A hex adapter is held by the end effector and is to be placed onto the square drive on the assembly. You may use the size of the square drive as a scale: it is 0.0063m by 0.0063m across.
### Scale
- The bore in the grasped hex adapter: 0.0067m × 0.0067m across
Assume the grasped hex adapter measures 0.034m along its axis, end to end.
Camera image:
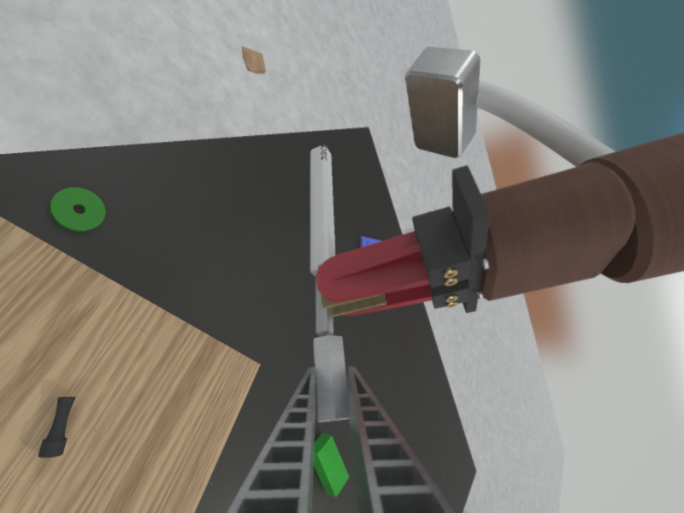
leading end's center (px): x=327, y=339
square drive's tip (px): x=324, y=335
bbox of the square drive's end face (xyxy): [317, 333, 332, 338]
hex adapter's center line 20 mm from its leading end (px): x=331, y=384
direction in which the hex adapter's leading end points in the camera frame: [-0.10, -0.87, 0.48]
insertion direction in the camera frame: [-0.05, -0.87, 0.49]
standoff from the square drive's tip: 0.21 cm
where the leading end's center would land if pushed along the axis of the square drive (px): x=327, y=334
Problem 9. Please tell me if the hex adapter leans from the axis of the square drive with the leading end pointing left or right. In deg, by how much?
3 deg left
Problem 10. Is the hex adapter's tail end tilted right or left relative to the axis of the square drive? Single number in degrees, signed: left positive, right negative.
-3
